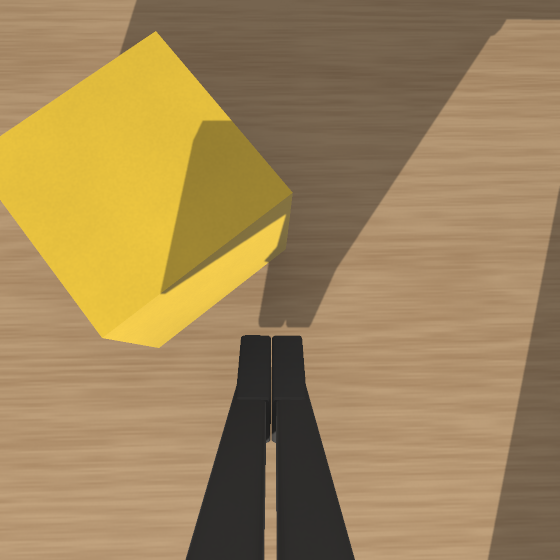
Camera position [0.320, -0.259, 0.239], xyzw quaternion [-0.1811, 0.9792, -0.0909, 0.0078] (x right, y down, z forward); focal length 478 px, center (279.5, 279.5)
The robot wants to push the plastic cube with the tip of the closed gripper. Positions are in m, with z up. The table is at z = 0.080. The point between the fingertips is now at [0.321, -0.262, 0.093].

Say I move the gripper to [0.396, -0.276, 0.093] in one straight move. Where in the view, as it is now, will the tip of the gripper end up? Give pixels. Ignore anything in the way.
[64, 227]

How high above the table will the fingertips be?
0.013 m

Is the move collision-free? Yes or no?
No
